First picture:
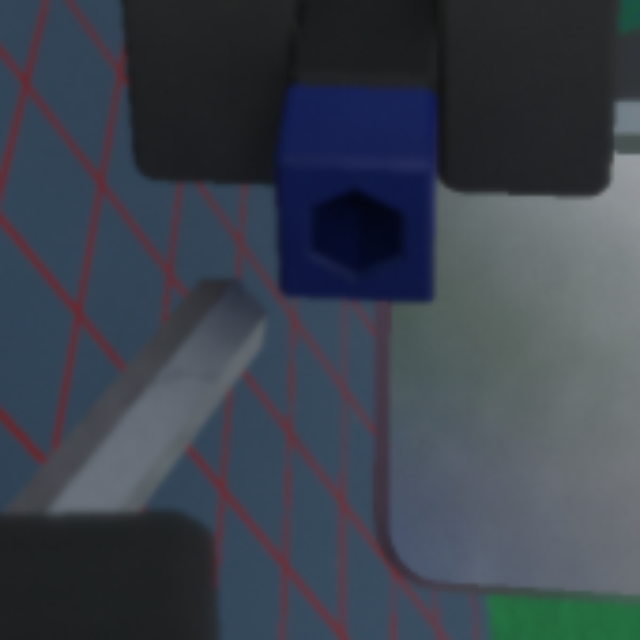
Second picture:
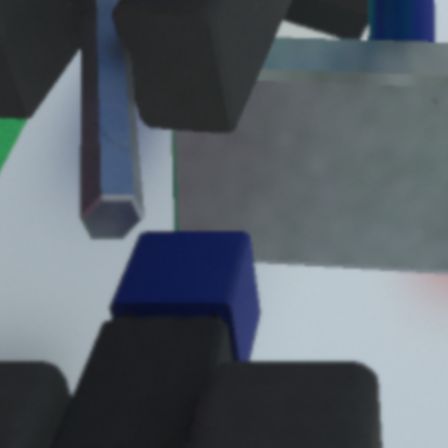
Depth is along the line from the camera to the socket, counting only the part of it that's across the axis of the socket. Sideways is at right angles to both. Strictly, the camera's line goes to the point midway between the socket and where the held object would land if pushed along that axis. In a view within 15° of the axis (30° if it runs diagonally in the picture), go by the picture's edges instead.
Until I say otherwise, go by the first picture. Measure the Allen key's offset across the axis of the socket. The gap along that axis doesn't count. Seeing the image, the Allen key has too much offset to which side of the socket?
The left
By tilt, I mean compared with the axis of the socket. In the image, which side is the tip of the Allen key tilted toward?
Right
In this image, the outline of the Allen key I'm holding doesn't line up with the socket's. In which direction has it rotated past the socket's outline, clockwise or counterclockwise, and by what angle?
Clockwise, 10.9°.
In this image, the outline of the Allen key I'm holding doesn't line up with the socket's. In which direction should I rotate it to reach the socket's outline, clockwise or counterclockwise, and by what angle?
Counterclockwise, 10.9°.
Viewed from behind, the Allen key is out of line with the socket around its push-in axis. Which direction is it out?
Clockwise
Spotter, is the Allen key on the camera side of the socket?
No
